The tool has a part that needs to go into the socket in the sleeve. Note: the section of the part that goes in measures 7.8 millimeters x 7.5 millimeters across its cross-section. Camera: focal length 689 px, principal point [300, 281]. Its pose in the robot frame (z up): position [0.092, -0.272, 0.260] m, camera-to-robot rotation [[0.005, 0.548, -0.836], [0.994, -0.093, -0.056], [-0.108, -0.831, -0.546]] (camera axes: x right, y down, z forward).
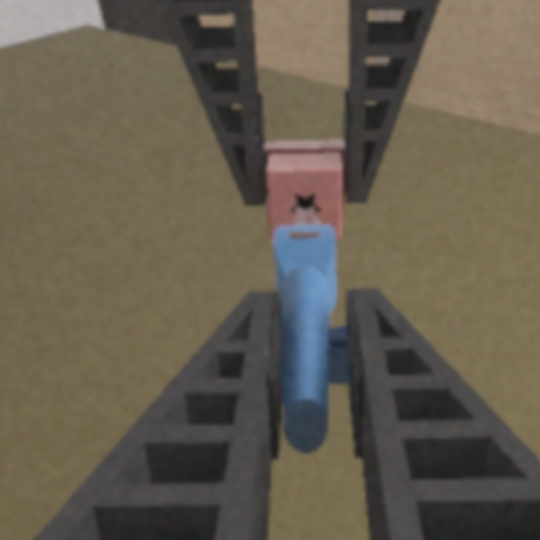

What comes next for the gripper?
It's lined up and straight, so slide it straight in.

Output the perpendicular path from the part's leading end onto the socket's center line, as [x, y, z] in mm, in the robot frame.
[0.0, 0.0, -0.1]

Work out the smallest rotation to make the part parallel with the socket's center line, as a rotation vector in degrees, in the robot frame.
[0, 0, 0]
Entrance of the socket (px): [305, 206]
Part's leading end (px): [305, 217]
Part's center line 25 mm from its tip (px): [305, 257]
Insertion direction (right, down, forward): [0.01, -0.46, 0.89]
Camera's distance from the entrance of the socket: 19.2 cm
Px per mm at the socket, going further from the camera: 3.4
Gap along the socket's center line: 9 mm
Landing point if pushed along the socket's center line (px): [305, 206]
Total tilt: 0°
